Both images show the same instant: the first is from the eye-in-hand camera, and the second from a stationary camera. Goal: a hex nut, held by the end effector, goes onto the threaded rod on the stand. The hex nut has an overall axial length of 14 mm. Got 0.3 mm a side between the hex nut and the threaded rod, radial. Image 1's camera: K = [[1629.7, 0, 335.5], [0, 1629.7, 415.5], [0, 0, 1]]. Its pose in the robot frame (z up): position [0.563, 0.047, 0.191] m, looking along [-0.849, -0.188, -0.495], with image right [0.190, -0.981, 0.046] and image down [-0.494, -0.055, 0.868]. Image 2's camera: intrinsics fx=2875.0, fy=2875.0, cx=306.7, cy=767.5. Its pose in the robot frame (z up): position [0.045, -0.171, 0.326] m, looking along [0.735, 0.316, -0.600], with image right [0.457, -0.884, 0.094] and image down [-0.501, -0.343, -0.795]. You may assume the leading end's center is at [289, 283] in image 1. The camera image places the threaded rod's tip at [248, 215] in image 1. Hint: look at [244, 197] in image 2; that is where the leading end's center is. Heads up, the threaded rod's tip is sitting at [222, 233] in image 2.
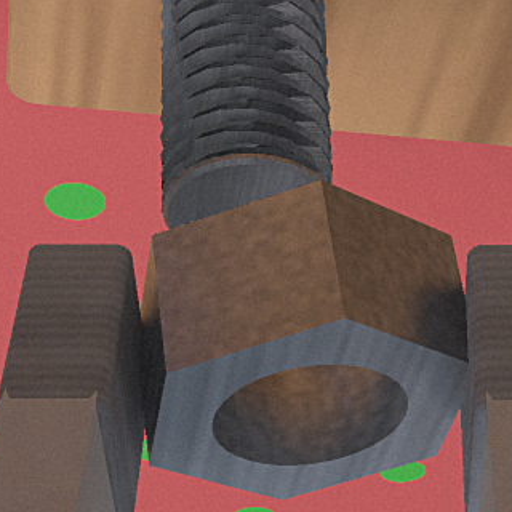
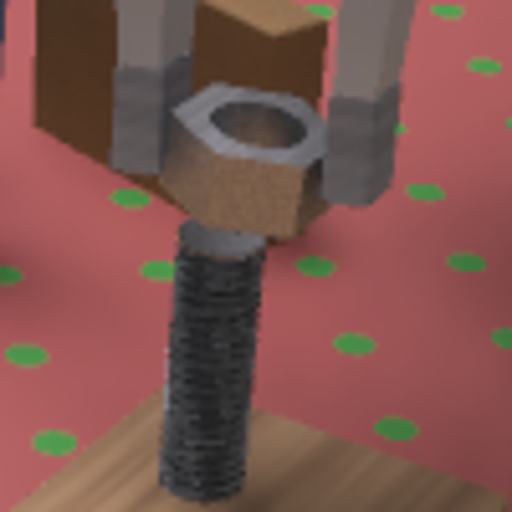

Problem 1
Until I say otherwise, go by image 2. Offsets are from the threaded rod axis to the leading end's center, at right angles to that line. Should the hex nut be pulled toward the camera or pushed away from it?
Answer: pushed
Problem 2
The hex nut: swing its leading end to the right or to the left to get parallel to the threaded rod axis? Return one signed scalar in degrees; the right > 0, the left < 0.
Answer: 5
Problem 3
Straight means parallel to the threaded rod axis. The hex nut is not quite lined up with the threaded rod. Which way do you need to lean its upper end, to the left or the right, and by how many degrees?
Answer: To the left, 5°
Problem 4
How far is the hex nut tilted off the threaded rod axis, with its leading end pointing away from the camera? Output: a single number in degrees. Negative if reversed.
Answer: 1
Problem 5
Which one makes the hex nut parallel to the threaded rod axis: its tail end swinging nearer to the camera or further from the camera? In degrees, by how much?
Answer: 1 deg further
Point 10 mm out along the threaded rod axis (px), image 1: [250, 308]
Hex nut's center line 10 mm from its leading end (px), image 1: [304, 380]
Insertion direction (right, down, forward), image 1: [-0.05, -0.87, 0.49]
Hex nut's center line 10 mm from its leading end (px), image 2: [255, 144]
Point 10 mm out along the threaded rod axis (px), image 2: [226, 179]
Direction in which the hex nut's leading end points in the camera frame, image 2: [-0.18, 0.77, 0.61]
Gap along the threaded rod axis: 8 mm
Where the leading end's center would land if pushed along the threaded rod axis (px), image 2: [241, 237]
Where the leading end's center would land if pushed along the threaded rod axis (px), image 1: [287, 214]
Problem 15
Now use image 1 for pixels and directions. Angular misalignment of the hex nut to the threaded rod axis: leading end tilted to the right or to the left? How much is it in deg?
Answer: 5 deg left
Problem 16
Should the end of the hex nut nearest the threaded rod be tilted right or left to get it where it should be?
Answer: right
